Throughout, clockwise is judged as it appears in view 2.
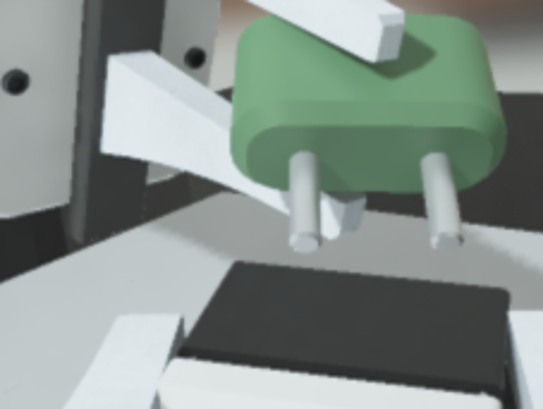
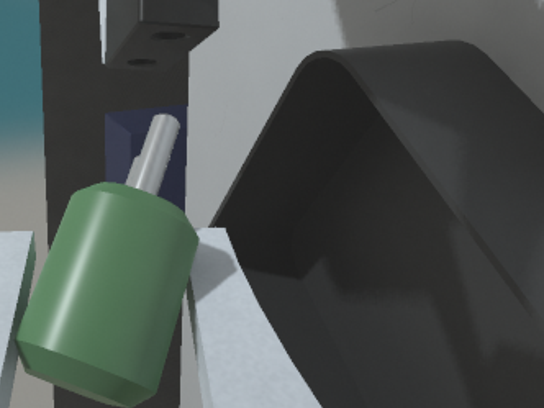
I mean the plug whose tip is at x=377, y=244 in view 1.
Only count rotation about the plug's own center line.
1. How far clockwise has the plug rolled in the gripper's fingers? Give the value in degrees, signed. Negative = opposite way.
9
